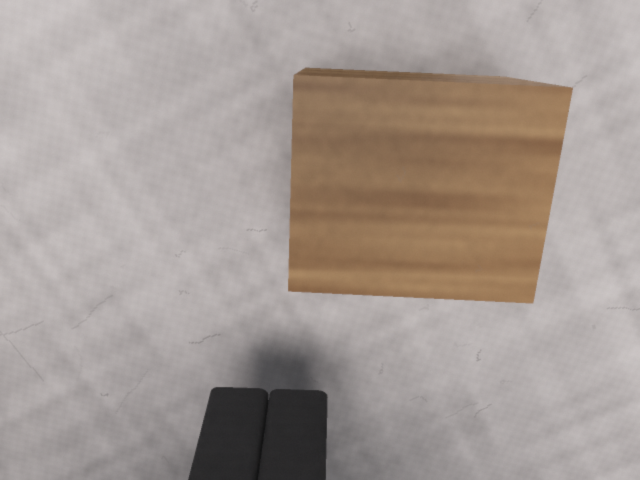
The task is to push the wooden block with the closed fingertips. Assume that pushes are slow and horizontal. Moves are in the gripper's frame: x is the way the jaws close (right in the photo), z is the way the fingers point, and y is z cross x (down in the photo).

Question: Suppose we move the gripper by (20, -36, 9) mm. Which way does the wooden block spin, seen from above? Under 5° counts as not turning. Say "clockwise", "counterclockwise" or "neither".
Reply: neither
